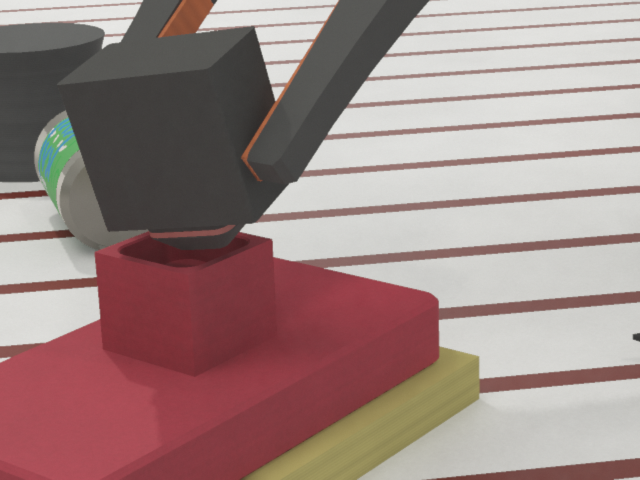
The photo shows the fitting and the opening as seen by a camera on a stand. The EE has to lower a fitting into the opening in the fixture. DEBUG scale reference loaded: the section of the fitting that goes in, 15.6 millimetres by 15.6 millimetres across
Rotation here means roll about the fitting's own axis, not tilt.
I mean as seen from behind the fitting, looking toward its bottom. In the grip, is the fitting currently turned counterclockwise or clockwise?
Counterclockwise
